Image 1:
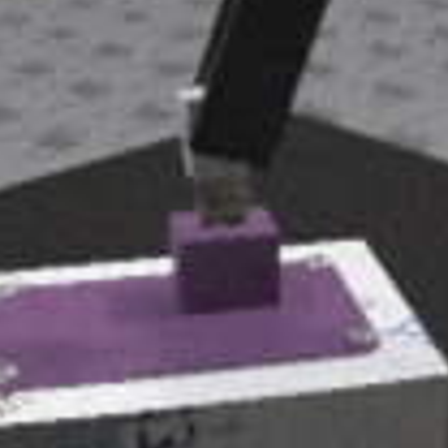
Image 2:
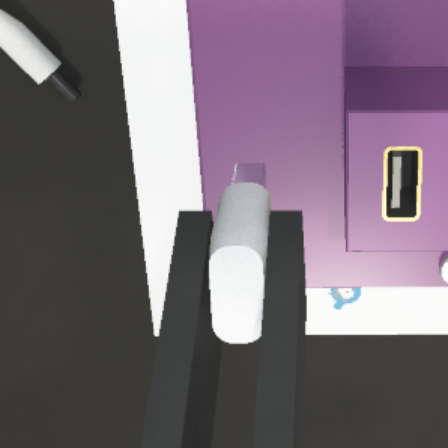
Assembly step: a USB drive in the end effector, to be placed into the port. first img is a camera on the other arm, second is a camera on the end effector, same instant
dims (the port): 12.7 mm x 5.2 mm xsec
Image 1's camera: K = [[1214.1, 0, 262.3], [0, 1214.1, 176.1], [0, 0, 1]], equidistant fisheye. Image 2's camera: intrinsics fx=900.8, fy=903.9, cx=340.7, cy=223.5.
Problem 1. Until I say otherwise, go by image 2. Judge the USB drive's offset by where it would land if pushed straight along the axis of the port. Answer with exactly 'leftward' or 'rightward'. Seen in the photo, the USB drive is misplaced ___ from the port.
leftward

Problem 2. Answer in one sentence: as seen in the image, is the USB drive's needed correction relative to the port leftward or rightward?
Its needed correction is rightward.

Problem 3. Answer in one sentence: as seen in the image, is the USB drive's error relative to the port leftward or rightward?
Its error is leftward.

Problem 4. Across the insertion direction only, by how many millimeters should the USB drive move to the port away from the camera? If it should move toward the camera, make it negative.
+3.5 mm

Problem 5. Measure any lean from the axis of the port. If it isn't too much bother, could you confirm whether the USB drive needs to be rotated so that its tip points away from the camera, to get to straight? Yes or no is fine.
No

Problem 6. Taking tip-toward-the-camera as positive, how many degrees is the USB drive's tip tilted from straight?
-6 degrees
